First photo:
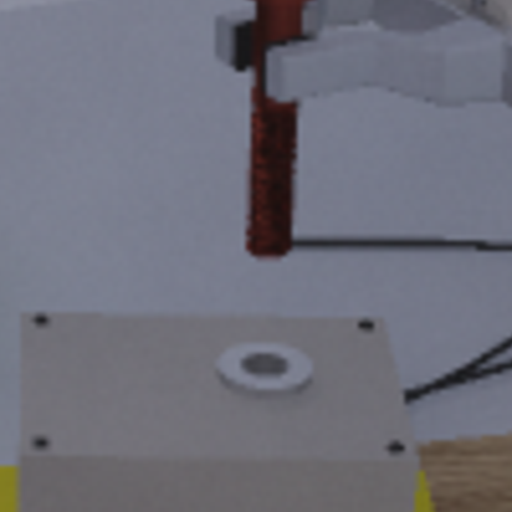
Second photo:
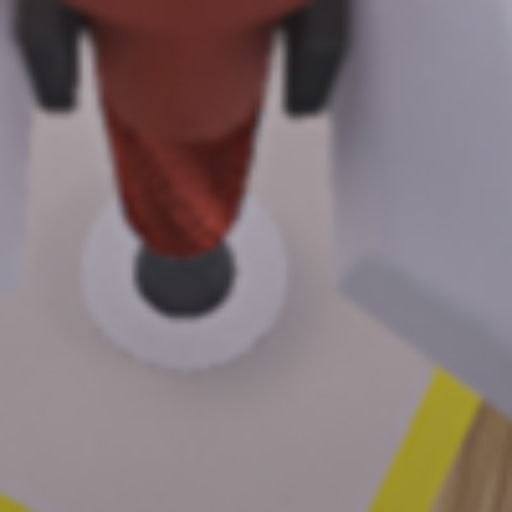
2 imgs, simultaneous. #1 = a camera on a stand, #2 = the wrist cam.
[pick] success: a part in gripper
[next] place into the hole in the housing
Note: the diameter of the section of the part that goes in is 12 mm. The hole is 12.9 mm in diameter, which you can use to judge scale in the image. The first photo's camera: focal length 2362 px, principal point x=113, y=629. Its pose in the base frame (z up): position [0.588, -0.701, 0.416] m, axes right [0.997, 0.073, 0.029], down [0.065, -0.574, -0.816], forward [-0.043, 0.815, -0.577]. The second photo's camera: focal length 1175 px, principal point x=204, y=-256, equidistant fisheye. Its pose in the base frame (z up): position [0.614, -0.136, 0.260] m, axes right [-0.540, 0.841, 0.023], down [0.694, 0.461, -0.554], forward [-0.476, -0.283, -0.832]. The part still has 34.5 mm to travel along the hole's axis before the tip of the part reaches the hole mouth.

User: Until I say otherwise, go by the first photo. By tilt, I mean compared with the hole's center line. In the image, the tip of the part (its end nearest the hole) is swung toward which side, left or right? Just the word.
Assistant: right

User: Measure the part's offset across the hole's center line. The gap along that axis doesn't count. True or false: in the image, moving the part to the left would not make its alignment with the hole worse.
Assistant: False

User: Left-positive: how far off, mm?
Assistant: 1.4 mm

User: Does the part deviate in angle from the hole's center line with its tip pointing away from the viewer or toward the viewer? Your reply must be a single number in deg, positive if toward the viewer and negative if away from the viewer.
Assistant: -1

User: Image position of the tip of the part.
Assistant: x=268, y=249

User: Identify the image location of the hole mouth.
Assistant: x=265, y=365

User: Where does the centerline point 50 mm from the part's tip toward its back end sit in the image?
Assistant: x=276, y=64

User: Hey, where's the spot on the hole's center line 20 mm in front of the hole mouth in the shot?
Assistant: x=270, y=297

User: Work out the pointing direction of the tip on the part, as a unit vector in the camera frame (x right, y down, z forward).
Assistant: [0.00, 0.81, 0.59]

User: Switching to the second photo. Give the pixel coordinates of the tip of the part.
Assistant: x=181, y=201

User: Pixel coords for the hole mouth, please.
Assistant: x=184, y=270

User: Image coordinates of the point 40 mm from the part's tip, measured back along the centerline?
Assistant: x=182, y=61

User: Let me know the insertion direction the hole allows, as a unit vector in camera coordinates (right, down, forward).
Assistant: [-0.02, 0.55, 0.83]

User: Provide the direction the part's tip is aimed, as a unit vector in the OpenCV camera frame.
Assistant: [-0.02, 0.58, 0.81]

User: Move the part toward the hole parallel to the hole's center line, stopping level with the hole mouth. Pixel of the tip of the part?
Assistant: x=180, y=254

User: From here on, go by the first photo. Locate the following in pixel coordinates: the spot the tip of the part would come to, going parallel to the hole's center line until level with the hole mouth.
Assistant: x=260, y=367
